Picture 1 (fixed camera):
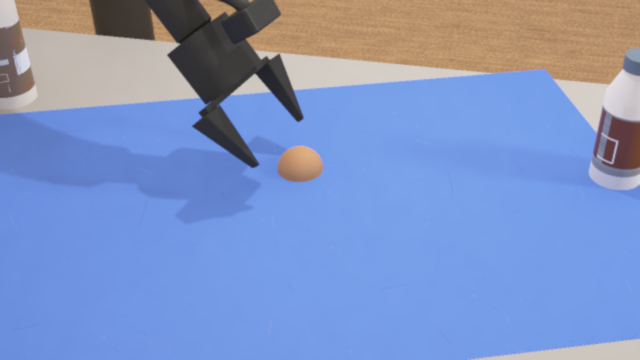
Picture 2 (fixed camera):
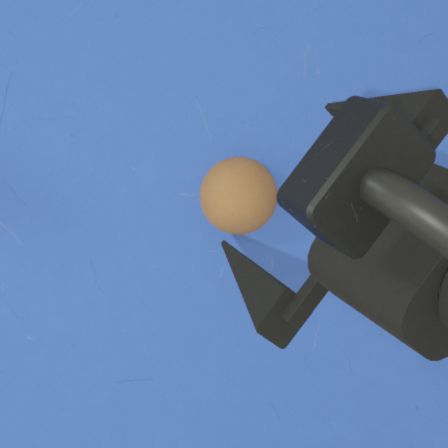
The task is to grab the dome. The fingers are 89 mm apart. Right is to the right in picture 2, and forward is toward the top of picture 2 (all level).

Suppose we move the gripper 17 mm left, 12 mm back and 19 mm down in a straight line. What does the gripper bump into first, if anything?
Nothing
